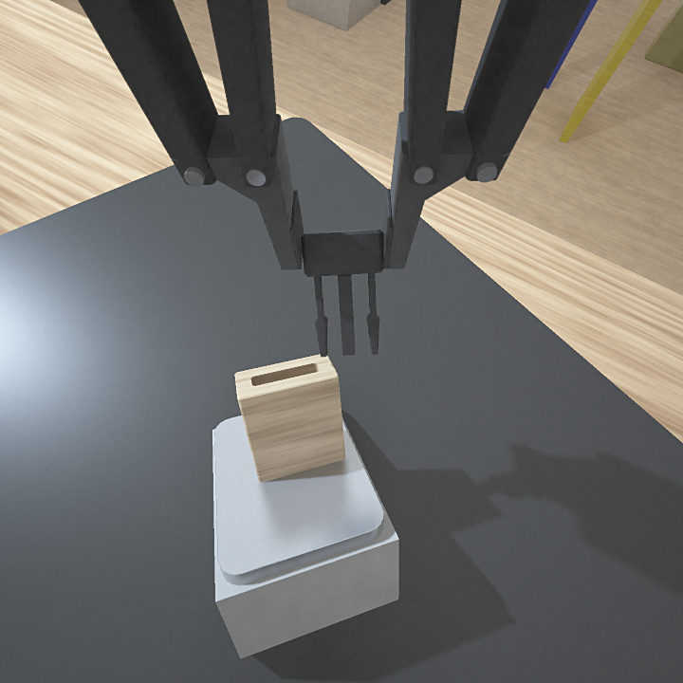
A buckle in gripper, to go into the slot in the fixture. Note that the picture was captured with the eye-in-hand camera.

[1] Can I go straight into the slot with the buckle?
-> Not yet. Tilt the buckle's back end 11.5 degrees towards the camera, pivoting on its tip. Twist it 17.6 degrees counterclockwise, as seen from its back end. Shift the buckle 24.2 mm left and 2.5 mm towards the camera. Then slide it straight in.
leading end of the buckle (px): (349, 353)
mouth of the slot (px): (285, 374)
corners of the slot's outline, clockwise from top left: (250, 377), (316, 362), (320, 371), (252, 386)
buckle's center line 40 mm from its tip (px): (342, 242)
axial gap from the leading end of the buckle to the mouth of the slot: 4.0 mm
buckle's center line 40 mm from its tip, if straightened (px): (341, 247)
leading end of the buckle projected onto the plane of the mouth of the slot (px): (349, 362)
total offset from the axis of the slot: 24.3 mm
